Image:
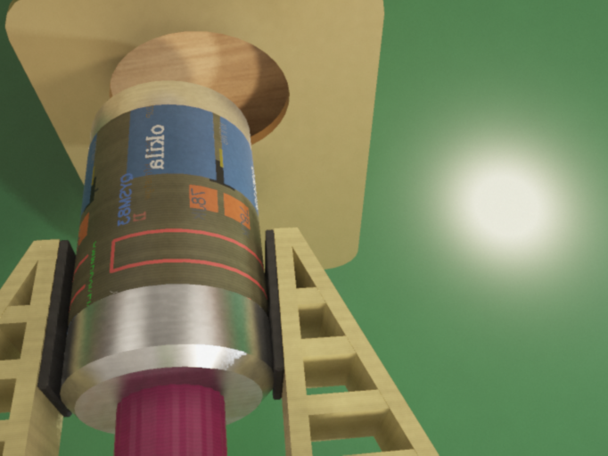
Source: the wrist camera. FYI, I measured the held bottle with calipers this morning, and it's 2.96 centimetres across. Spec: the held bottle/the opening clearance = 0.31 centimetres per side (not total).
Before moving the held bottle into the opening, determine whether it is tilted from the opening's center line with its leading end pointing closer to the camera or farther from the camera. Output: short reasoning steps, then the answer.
If it were straight, the held bottle would be seen about 50° from end-on
It's seen about 46° from end-on
Its back end leans 50 - 46 = 4° closer to the camera, so its leading end points farther from the camera
=> Farther
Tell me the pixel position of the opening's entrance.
x=201, y=100
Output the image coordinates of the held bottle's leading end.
x=172, y=132
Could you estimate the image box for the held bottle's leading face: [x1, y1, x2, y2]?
[103, 81, 238, 174]
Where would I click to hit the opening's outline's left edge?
x=109, y=96
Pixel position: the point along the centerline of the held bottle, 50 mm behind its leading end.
x=171, y=382
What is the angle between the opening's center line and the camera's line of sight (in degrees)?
47°
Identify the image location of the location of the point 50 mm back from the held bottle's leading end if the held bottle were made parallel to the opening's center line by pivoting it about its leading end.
x=162, y=391
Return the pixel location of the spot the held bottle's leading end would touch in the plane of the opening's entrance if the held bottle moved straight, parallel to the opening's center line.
x=173, y=99
